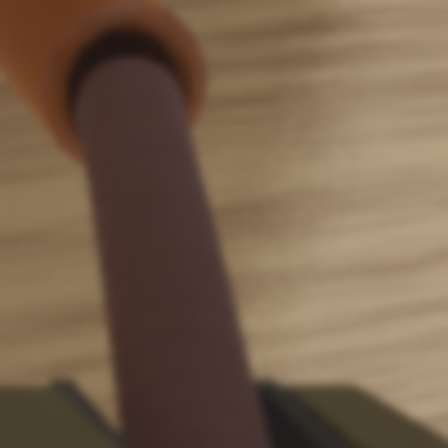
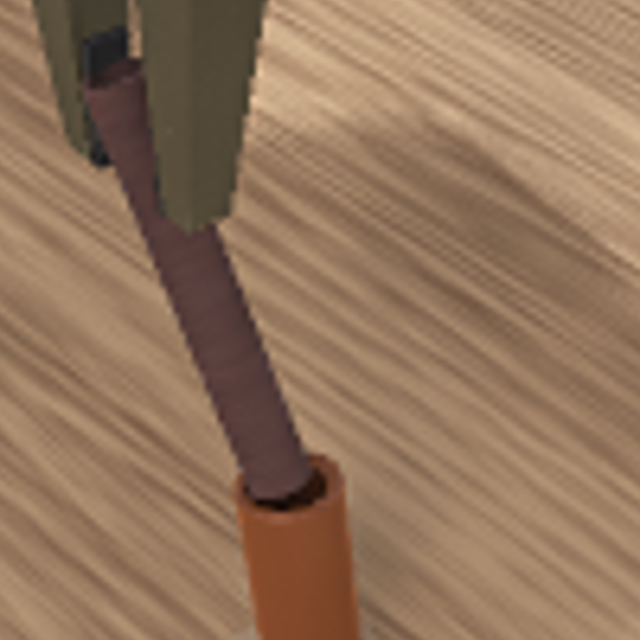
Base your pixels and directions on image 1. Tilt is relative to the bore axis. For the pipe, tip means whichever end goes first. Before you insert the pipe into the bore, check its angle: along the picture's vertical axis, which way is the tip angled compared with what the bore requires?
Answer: Up
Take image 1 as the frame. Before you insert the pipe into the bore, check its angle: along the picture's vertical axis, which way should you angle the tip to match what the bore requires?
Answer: Down
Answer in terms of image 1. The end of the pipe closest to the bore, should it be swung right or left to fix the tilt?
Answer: It should be swung left.
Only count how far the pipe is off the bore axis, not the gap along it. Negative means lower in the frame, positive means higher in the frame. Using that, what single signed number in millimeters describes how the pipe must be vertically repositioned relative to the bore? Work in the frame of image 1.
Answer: +1 mm
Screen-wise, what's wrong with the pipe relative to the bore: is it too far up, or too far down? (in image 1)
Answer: It's too far down on the screen.
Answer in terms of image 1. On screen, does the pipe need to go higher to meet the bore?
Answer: Yes
